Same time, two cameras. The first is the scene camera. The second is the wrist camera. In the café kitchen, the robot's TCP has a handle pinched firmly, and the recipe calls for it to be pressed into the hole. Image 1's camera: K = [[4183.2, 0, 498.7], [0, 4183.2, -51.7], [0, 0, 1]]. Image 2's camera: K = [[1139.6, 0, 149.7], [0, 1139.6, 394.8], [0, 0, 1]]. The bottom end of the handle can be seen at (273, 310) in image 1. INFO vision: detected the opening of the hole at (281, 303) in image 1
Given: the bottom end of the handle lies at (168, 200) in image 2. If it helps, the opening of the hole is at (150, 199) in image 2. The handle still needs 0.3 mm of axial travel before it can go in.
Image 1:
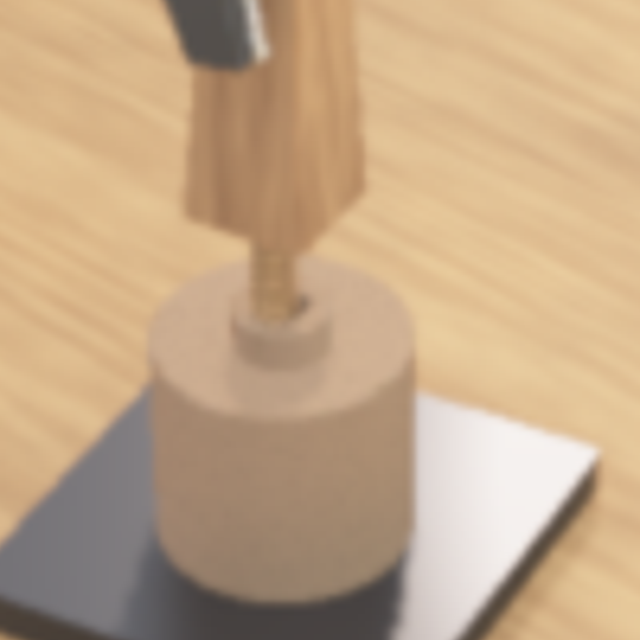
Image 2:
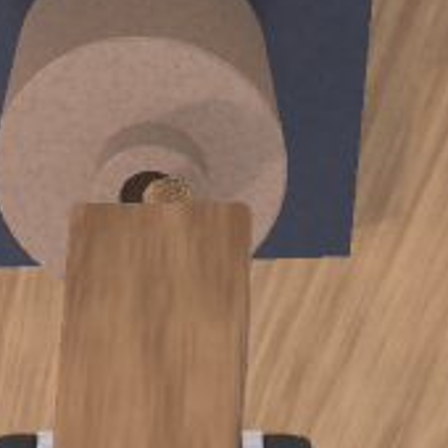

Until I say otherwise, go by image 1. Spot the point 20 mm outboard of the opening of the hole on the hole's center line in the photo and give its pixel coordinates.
(279, 205)

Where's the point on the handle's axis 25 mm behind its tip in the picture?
(274, 184)

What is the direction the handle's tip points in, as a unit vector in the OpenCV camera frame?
[-0.03, 0.87, 0.50]

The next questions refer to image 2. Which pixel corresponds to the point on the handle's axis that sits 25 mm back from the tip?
(161, 295)

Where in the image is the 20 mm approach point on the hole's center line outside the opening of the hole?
(150, 274)

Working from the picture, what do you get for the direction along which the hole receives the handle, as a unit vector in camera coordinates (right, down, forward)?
[0.00, -0.64, 0.77]

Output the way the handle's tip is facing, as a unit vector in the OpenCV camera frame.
[0.05, -0.63, 0.78]

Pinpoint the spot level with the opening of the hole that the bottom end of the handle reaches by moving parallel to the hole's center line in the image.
(168, 199)

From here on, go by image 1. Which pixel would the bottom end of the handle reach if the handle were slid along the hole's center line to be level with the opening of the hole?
(273, 311)

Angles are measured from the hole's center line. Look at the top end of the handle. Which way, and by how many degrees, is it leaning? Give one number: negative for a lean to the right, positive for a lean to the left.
-2°

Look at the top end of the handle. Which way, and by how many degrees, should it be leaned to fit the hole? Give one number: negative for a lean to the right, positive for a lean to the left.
+2°

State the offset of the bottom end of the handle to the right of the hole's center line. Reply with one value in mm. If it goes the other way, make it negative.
-1

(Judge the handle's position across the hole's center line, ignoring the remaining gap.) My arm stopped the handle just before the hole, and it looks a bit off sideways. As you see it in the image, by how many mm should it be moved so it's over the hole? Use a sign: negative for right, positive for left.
-1 mm

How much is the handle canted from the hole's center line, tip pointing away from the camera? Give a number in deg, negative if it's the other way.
-2

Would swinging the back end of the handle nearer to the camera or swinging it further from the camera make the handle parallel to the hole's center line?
nearer

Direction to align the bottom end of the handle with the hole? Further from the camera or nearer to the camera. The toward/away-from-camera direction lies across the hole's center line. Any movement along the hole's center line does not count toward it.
further

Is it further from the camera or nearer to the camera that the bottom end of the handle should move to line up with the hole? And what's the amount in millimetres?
further, 2 mm

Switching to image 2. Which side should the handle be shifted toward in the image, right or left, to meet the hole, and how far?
Left, 3 mm

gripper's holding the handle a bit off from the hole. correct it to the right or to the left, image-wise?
to the left
